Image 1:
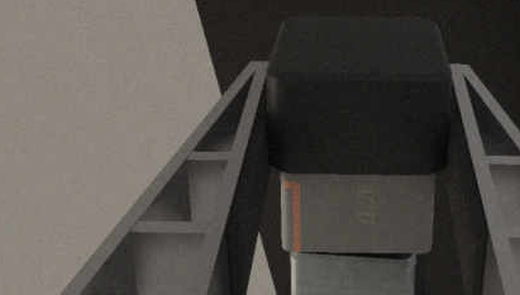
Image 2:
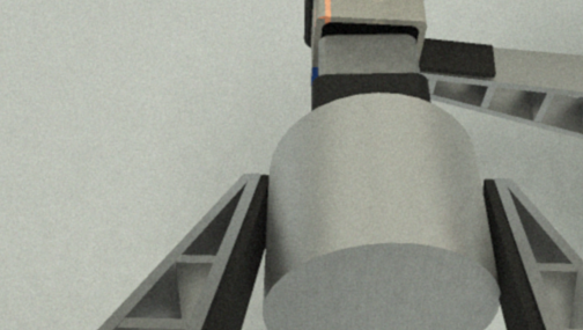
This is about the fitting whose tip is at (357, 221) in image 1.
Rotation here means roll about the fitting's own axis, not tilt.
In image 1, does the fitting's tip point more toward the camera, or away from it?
Toward
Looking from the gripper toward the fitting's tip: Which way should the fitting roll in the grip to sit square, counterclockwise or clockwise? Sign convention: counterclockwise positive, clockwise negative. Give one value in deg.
2
